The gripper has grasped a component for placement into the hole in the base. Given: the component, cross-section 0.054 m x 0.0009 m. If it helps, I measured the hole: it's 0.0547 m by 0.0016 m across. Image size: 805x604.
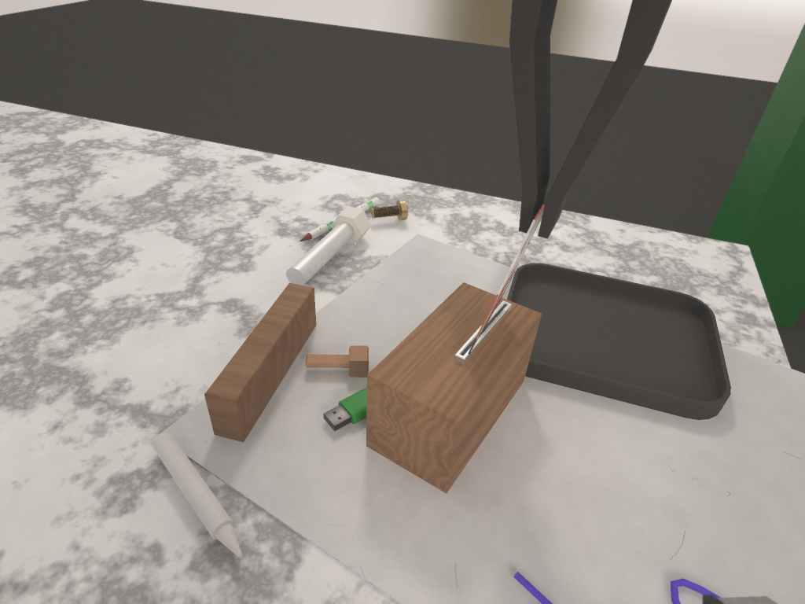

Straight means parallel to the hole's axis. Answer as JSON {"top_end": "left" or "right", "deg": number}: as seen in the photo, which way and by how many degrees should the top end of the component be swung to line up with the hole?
{"top_end": "left", "deg": 12}
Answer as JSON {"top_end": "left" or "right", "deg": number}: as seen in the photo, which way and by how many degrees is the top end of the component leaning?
{"top_end": "right", "deg": 12}
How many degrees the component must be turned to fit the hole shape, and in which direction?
8° clockwise
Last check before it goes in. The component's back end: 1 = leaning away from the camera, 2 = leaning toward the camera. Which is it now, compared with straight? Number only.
2
